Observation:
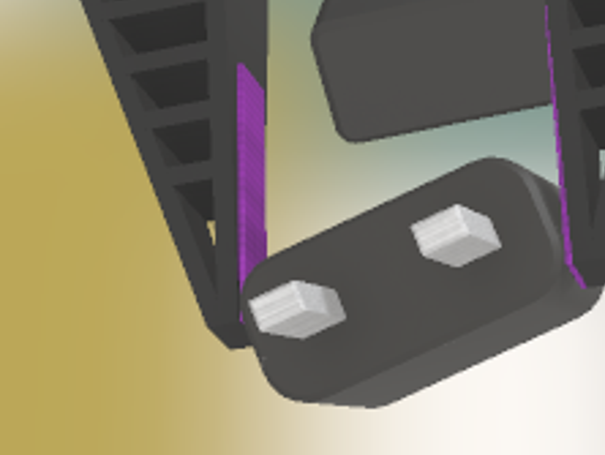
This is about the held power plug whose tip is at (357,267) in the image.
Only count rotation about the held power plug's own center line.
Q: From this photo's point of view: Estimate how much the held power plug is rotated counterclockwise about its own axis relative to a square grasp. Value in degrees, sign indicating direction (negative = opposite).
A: 15
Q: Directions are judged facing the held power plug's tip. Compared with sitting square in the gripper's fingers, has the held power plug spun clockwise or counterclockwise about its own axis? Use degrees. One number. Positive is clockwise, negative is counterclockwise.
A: -15
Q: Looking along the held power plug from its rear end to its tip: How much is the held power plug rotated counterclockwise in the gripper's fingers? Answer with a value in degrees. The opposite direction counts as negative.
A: -15
